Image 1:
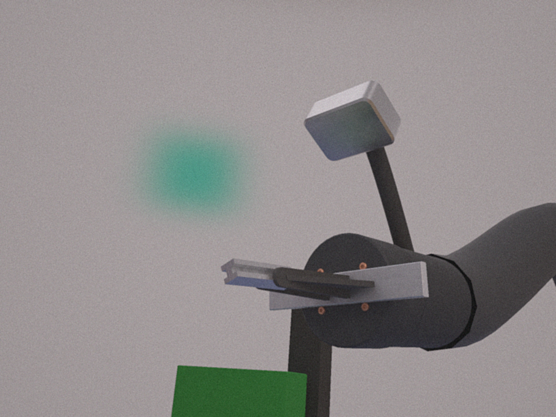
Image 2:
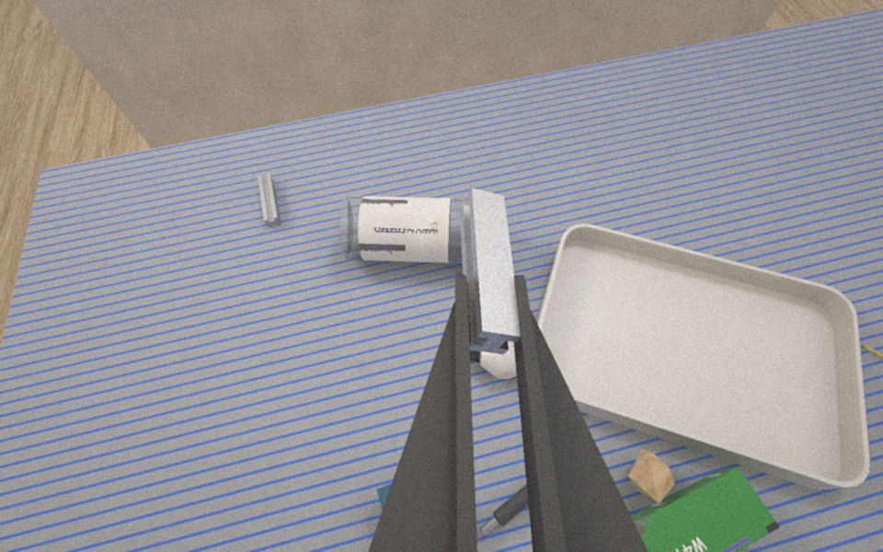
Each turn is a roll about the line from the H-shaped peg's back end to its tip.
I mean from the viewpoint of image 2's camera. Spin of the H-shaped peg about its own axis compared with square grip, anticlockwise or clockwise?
Clockwise
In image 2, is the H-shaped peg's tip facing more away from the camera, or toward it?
Away
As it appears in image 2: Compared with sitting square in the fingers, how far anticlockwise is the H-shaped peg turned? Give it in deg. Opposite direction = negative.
-18.7
